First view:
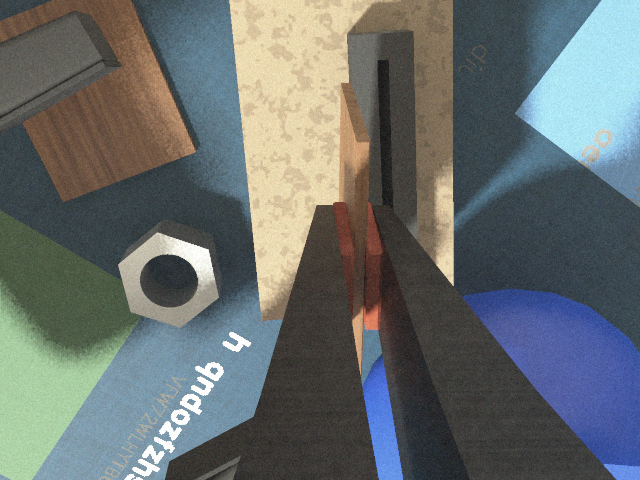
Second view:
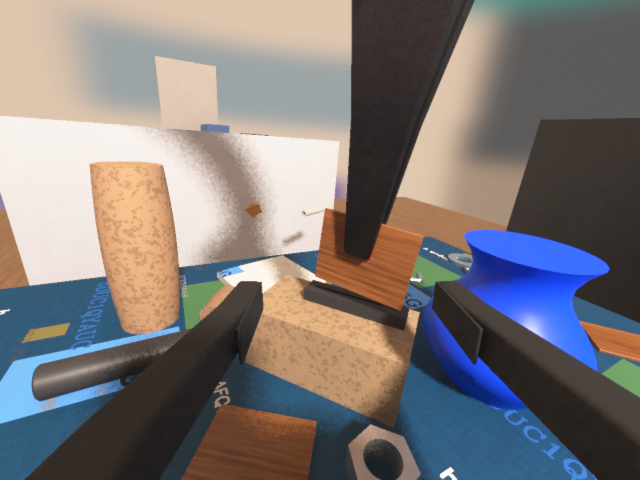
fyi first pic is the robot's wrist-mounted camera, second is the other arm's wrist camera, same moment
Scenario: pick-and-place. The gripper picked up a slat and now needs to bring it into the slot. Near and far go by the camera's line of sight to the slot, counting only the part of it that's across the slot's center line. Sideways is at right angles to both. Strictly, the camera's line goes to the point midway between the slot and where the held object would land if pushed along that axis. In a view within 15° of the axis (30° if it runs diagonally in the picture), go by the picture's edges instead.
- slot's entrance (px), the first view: (386, 176)
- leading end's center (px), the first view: (343, 202)
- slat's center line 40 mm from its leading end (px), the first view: (357, 291)
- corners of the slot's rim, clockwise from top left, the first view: (377, 60), (388, 59), (395, 280), (385, 281)
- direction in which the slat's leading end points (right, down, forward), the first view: [-0.03, -0.40, 0.91]
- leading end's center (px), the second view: (355, 292)
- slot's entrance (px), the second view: (355, 297)
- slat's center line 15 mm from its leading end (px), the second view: (360, 268)
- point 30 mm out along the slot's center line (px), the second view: (361, 250)
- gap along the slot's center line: 10 mm
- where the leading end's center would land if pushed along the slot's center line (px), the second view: (353, 307)
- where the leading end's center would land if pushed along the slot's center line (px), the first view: (339, 190)
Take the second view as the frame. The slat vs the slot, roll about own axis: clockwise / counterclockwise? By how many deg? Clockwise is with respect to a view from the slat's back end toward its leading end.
clockwise, 3.8°
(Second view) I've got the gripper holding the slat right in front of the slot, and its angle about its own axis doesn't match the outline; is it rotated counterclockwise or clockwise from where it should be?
It's rotated 3.8° clockwise from where it should be.
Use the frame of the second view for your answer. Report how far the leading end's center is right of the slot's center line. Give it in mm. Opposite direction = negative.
0
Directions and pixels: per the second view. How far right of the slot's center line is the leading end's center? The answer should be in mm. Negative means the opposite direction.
0
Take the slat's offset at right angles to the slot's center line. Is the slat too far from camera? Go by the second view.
No
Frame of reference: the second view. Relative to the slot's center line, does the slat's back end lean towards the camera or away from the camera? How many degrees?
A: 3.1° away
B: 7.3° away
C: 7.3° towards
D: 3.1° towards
D
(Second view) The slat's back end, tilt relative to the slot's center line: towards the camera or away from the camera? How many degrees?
towards, 3.1°
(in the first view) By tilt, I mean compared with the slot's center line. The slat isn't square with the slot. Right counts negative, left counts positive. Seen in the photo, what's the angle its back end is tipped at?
3.6°
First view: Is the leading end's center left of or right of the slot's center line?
left
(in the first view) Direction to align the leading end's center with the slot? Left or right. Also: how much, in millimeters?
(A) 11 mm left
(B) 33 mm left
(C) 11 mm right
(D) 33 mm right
C
